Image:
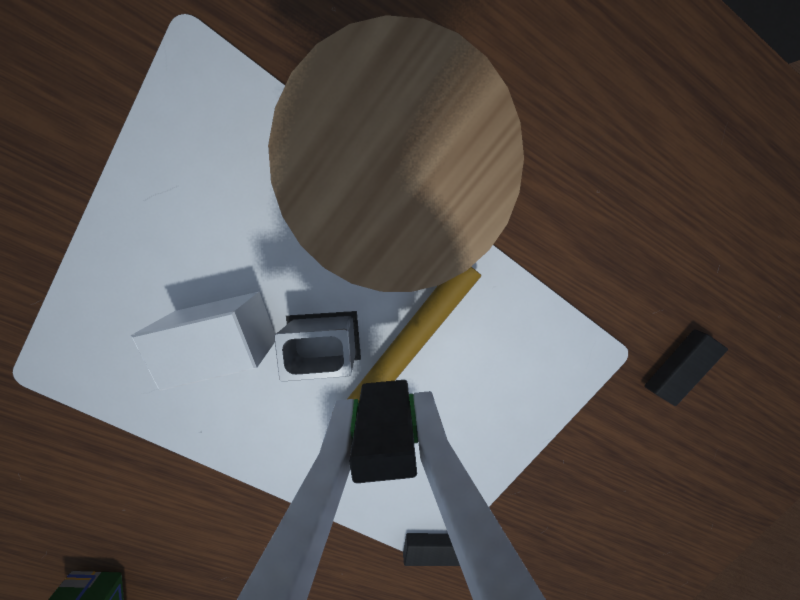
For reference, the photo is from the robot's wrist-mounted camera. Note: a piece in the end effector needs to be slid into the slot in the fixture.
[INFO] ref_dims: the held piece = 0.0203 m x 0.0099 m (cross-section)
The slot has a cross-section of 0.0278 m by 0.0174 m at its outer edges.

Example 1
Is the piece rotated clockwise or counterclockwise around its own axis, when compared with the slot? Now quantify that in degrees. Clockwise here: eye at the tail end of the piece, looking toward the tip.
Counterclockwise, 3 deg
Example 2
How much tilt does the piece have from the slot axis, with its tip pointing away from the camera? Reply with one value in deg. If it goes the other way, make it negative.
-6
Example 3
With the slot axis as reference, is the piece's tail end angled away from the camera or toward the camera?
Away
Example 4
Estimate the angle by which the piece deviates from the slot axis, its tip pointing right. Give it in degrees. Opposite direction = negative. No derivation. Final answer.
1
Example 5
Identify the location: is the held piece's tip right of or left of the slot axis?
Right
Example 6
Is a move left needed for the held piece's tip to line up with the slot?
Yes
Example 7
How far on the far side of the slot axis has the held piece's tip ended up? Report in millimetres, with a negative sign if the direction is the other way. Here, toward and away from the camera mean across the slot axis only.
4.8
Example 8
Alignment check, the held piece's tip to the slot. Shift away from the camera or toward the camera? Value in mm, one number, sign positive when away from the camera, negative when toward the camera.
-4.8
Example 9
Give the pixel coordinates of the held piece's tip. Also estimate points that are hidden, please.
(385, 390)
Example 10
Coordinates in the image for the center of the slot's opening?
(313, 355)
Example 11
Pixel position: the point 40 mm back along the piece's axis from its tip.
(383, 454)
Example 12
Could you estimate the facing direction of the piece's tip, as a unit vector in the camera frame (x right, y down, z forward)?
[-0.03, -0.25, 0.97]
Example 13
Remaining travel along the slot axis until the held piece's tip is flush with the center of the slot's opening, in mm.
11.9 mm
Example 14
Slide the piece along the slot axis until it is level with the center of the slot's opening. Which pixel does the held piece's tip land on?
(384, 380)
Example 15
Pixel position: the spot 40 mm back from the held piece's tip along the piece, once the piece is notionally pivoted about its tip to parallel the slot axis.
(388, 443)
